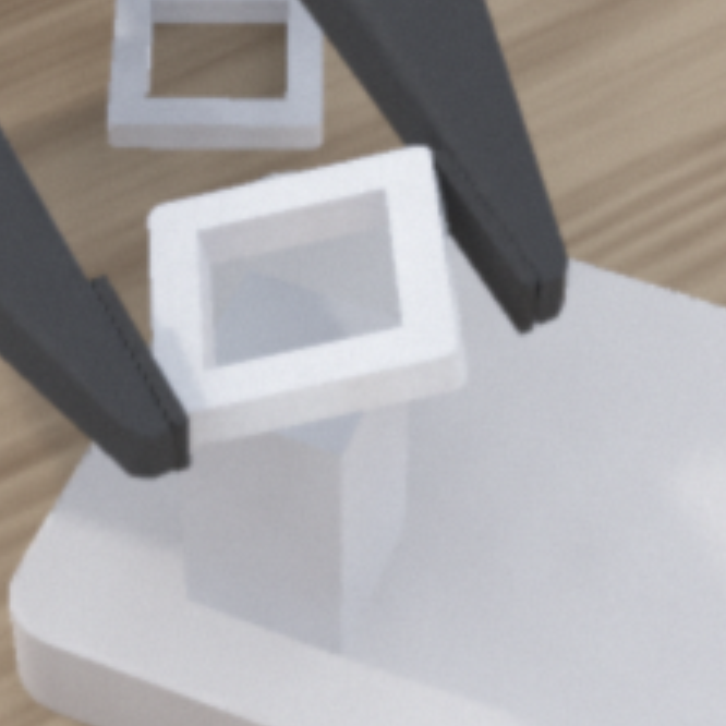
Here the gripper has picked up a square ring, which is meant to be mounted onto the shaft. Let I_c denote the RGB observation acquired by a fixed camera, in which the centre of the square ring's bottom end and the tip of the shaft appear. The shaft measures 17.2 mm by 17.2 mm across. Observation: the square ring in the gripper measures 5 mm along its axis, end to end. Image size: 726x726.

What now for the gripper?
Tilt the square ring's tail end 14° right and 5° to the near side, pivoting on its bottom. Roll it 28° clockwise, as seen from its tail end. Move the square ring 0.14 cm left and 1.05 cm to the far side. Then push it straight on.
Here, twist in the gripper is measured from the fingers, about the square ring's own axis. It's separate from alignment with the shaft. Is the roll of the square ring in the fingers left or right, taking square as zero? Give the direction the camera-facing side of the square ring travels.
left
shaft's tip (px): [294, 360]
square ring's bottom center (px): [309, 312]
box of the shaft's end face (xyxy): [175, 269, 411, 456]
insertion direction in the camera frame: [0.01, 0.70, 0.71]
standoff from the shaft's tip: 2.01 cm
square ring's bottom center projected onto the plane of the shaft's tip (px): [310, 448]
